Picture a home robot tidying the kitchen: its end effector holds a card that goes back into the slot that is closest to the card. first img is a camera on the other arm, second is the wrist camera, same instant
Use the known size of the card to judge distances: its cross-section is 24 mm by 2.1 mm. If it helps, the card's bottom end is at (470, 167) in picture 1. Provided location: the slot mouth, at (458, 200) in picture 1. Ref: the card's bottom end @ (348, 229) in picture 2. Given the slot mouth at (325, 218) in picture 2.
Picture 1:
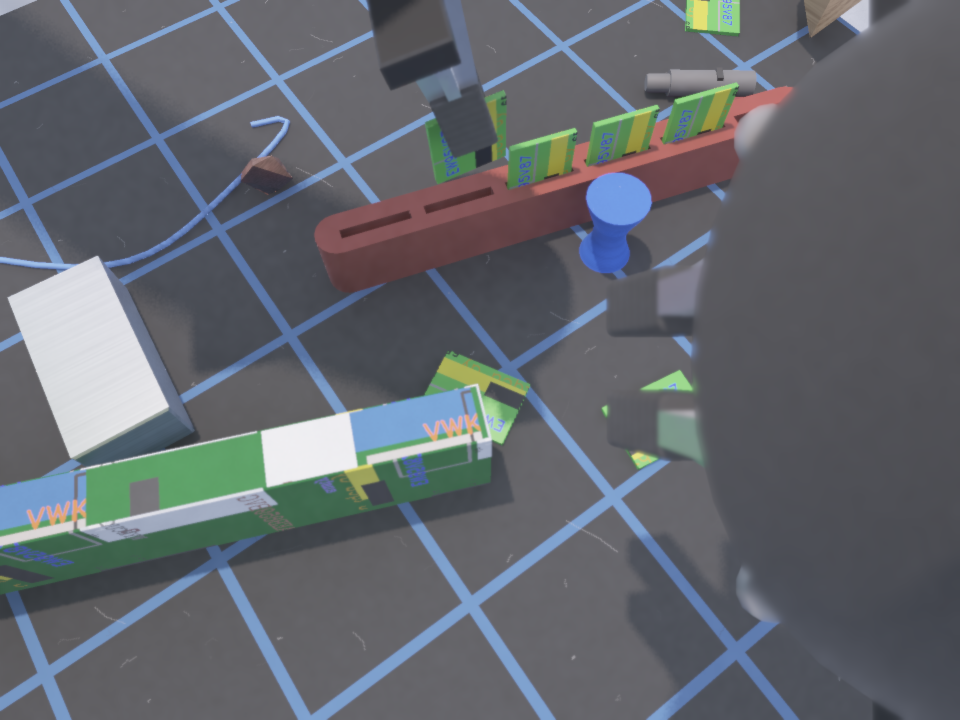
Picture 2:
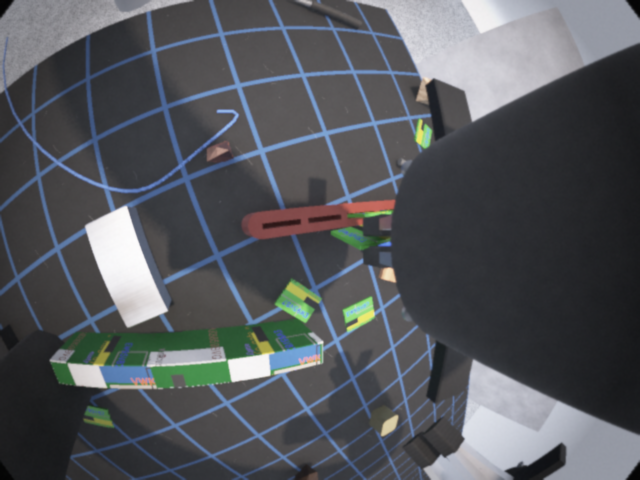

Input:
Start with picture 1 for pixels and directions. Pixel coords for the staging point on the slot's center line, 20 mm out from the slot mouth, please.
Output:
(456, 161)
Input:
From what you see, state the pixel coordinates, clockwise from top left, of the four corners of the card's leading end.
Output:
(435, 179), (503, 150), (505, 156), (437, 184)
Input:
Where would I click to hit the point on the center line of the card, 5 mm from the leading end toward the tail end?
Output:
(469, 159)
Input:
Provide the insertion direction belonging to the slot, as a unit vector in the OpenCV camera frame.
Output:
[0.01, 0.42, 0.91]
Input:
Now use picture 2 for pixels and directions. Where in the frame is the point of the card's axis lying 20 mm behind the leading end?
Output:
(367, 236)
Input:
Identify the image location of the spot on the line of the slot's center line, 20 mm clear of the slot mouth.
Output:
(341, 218)
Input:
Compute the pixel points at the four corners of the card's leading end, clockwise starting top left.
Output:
(330, 231), (365, 223), (365, 227), (331, 234)
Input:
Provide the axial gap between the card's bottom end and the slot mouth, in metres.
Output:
0.023
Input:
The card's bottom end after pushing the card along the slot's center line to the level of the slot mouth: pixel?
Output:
(329, 227)
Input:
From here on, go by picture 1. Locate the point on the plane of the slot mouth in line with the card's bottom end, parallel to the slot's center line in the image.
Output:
(471, 212)
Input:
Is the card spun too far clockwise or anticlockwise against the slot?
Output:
anticlockwise
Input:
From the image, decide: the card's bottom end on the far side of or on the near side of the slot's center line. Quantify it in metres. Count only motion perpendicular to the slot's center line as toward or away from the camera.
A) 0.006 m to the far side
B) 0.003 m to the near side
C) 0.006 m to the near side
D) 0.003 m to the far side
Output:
C
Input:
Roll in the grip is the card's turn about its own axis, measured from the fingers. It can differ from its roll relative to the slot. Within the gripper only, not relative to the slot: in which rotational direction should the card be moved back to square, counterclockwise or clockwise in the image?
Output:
Clockwise
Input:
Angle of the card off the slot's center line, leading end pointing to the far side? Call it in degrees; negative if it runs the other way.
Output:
10
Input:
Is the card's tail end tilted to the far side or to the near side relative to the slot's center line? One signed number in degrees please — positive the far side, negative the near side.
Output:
-10
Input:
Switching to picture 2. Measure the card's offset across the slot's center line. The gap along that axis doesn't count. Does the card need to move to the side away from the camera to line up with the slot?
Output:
No
